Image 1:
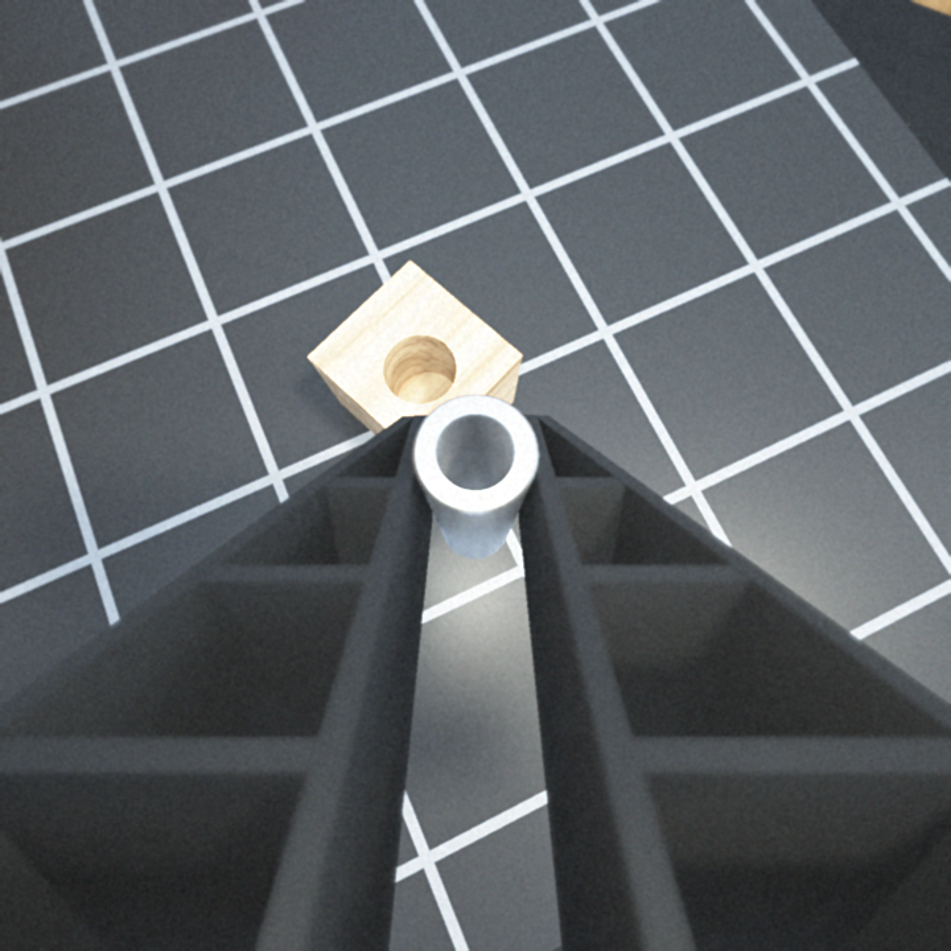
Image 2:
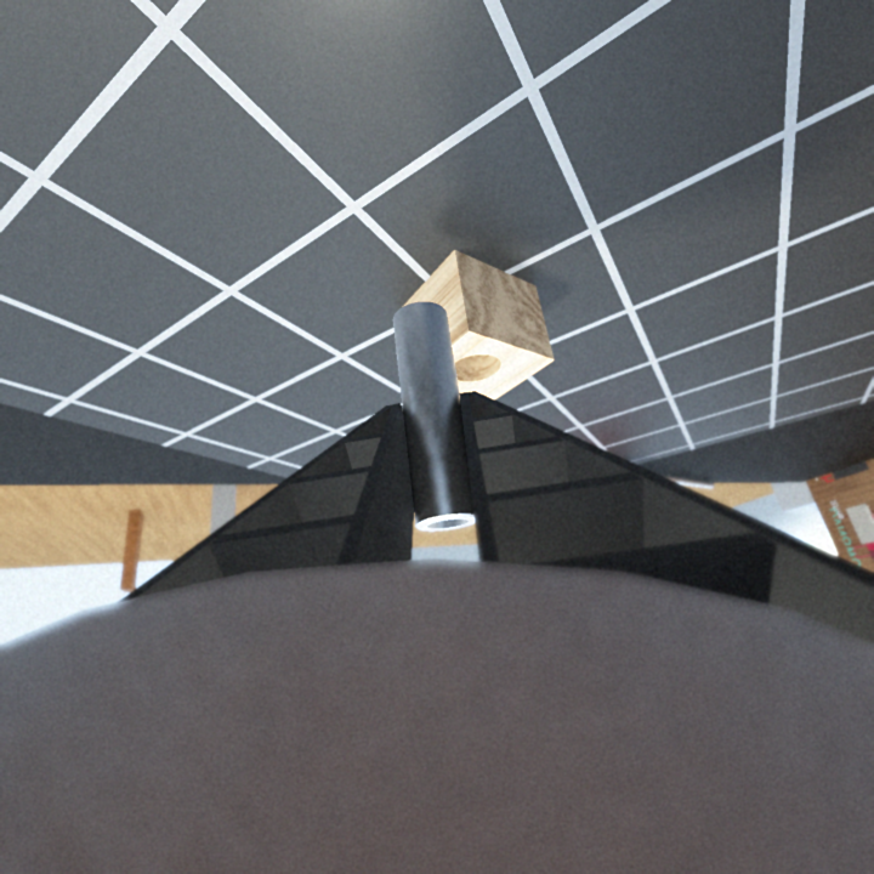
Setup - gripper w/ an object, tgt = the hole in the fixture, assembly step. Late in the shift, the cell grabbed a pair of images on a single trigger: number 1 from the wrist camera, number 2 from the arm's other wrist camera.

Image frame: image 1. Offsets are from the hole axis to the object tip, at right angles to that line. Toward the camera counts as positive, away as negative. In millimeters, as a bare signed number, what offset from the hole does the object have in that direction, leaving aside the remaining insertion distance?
37.3
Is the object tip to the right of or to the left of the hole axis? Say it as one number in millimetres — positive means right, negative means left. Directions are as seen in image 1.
5.3
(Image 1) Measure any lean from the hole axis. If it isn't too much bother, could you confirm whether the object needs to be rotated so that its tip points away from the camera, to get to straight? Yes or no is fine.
Yes
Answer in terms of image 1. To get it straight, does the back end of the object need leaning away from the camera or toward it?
Toward the camera
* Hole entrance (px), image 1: (420, 369)
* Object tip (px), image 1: (475, 525)
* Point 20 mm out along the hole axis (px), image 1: (409, 325)
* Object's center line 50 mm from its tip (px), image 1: (475, 456)
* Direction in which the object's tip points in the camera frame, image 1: [0.00, 0.24, 0.97]
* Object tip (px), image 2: (420, 318)
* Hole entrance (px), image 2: (475, 368)
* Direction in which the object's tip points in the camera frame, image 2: [-0.13, -0.92, 0.36]
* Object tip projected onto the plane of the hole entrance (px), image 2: (418, 306)
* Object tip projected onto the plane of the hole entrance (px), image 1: (475, 527)
